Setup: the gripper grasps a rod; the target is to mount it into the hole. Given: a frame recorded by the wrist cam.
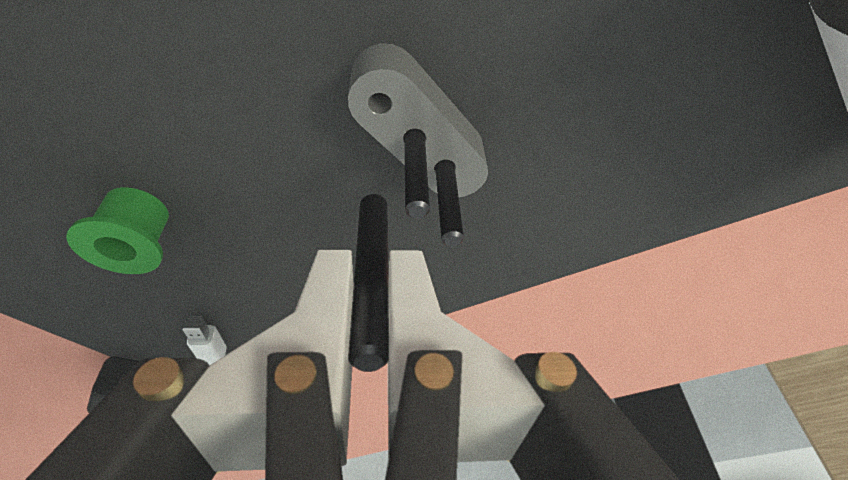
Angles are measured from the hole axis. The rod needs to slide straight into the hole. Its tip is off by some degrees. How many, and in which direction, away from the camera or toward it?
11 degrees, away from the camera.

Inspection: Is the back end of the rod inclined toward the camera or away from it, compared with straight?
The back end is inclined 11° toward the camera.

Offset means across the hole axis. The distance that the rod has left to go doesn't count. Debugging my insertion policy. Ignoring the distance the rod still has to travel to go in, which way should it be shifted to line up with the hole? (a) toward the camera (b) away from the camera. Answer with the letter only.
a
